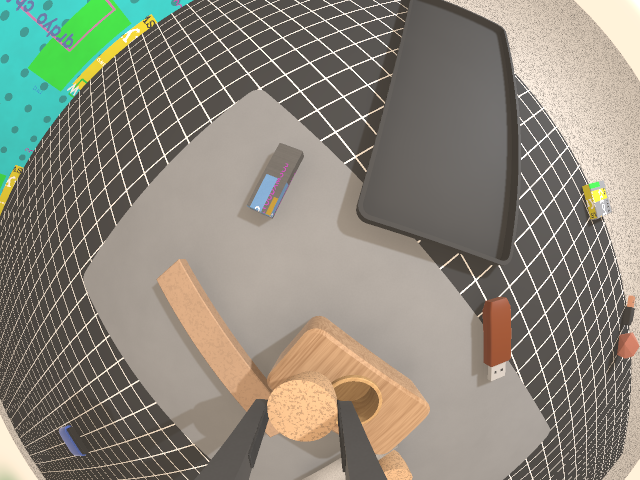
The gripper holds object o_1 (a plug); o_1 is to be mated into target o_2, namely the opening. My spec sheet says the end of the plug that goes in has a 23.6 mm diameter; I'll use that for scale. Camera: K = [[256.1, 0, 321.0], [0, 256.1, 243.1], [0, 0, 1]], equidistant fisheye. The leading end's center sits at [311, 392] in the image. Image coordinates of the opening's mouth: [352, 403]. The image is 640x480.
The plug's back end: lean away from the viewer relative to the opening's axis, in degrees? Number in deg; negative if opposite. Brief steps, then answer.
Leading end at [311, 392]
20 mm back along its center line: [303, 409]
If it were straight, that would be at [307, 416]
The difference has a component of 6.7 px toward the viewer
At about 2.19 px/mm, that's 6.7 / 2.19 = 3.1 mm
Its back end leans asin(3.1 / 20) = 9° that way, so its leading end points away from the viewer
Final answer: -9
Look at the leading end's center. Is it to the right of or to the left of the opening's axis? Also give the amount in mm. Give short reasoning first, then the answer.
Leading end at [311, 392], opening at [352, 403]
Gap along the axis ≈ 1.8 mm
Pushed straight in, it lands at [311, 390]
Its miss has a component of 40.9 px to the left
Scale that way ≈ 2.28 px/mm
Offset = 40.9 / 2.28 = 17.9 mm
Final answer: left, 17.9 mm
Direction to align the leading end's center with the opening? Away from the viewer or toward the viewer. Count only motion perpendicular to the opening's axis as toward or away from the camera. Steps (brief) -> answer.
Leading end at [311, 392], opening at [352, 403]
Gap along the axis ≈ 1.8 mm
Pushed straight in, it lands at [311, 390]
Its miss has a component of 14.4 px toward the viewer
Scale that way ≈ 1.87 px/mm
Offset = 14.4 / 1.87 = 7.7 mm
Final answer: away
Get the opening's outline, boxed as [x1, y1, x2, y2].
[325, 381, 378, 424]
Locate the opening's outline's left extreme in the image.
[325, 404]
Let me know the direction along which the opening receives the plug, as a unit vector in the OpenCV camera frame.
[0.03, 0.09, 1.00]
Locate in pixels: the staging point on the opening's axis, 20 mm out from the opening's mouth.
[356, 428]
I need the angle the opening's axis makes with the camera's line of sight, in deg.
31°
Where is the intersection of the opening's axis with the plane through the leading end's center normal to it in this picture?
[352, 405]
